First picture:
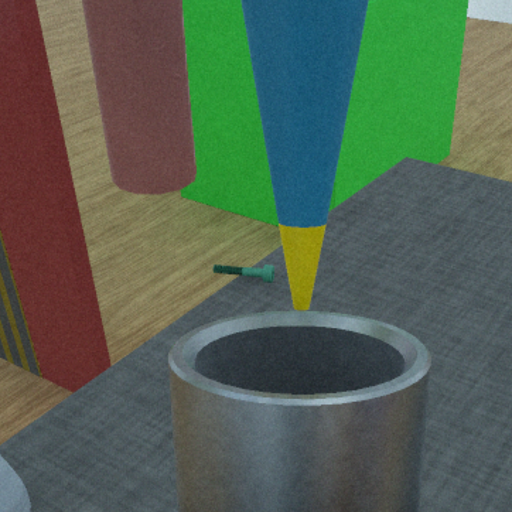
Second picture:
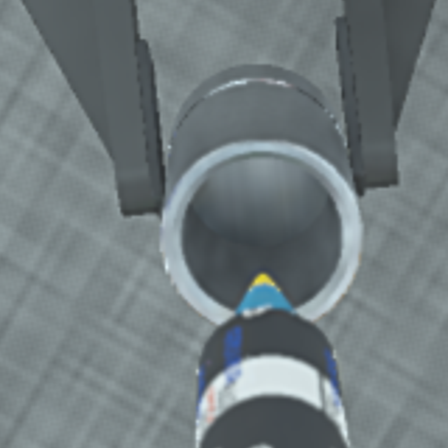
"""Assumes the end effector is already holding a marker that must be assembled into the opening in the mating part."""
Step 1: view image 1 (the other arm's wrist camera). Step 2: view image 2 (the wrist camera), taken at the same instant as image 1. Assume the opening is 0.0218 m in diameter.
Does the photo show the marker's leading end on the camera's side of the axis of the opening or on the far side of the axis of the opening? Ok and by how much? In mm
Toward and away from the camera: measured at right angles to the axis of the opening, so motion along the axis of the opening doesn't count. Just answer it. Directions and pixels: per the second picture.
4.6 mm to the far side
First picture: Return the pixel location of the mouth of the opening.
[300, 348]
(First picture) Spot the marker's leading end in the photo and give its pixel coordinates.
[301, 308]
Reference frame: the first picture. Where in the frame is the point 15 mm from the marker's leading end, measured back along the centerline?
[303, 163]
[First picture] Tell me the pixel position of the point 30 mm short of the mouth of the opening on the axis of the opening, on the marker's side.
[303, 26]
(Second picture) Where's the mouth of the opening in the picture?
[262, 240]
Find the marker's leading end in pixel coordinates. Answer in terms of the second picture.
[262, 280]
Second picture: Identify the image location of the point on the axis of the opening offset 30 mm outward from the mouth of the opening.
[266, 311]
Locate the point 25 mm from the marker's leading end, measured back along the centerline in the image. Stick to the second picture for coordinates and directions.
[266, 341]
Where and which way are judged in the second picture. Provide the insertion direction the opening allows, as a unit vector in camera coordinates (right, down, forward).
[-0.04, -0.44, 0.90]
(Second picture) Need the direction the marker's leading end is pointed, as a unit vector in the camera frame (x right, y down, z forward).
[-0.04, -0.44, 0.90]
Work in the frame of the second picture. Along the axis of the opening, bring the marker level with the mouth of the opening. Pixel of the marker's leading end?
[262, 274]
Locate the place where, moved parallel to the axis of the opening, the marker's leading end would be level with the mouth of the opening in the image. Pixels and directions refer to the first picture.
[301, 333]
